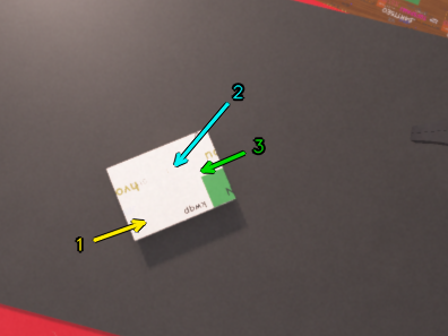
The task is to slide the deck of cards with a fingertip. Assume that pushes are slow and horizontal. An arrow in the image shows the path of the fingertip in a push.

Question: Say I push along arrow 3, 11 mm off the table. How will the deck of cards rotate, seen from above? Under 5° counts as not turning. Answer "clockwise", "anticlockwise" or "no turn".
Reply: no turn

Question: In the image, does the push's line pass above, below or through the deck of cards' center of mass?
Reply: Through it

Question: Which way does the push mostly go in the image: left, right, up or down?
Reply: left

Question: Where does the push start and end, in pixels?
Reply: From (243, 153) to (203, 170)
